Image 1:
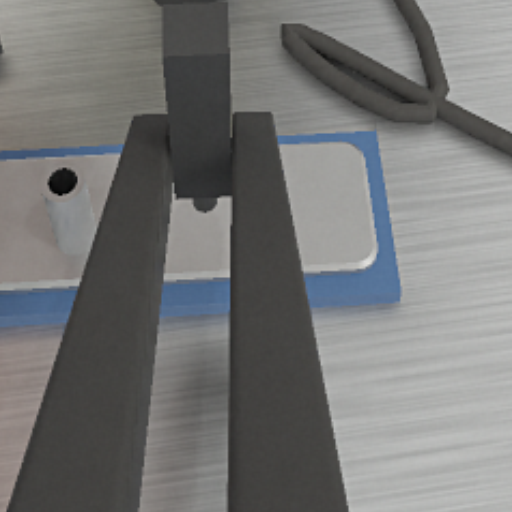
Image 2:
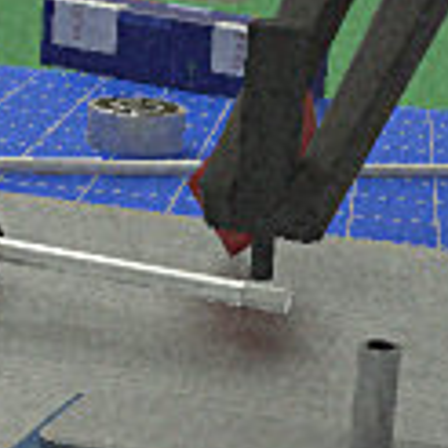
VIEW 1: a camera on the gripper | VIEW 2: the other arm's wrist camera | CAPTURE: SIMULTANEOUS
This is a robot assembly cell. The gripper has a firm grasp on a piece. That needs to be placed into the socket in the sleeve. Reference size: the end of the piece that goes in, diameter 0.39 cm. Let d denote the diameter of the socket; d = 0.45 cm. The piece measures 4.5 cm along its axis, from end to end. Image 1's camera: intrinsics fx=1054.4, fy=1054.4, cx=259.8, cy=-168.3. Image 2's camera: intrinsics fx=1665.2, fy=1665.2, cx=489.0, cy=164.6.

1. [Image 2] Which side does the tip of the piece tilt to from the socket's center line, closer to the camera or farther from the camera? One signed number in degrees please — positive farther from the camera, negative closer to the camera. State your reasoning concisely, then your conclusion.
If it were straight, the piece would be seen about 73° from end-on
It's seen about 73° from end-on
Its back end leans 73 - 73 = 0°
Answer: 0

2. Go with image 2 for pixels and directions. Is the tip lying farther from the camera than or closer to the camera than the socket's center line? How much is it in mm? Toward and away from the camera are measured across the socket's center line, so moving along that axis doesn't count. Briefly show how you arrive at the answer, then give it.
Image 2: tip at [261, 277], socket at [380, 346]
Image 1: tip at [205, 201], socket at [62, 181]
Let g be the gap along the axis, d the offset away from image 2's camera, and s the offset to the right in image 2
s ≈ -21.4 mm
In image 2 it looks 9.8 mm out along the axis: 0.95 g + 0.32 d + 0.01 s = 9.8
In image 1 it looks -9.9 mm out along the axis: 0.51 g - 0.86 d + 0.06 s = -9.9
Solving: g = 6.0 mm, d = 13.6 mm
Answer: Farther, 13.6 mm

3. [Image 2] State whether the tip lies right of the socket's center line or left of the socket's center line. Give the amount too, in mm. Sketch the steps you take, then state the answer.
Tip at [261, 277], socket at [380, 346]
Gap along the axis ≈ 6.0 mm
Pushed straight in, it lands at [258, 310]
Its miss has a component of 125.2 px left
Scale that way ≈ 5.84 px/mm
Offset = 125.2 / 5.84 = 21.4 mm
Answer: Left, 21.4 mm
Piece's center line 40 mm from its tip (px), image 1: [196, 51]
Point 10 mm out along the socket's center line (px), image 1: [54, 150]
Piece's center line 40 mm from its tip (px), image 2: [277, 51]
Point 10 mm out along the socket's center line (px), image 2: [386, 289]
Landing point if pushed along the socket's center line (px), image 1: [206, 219]
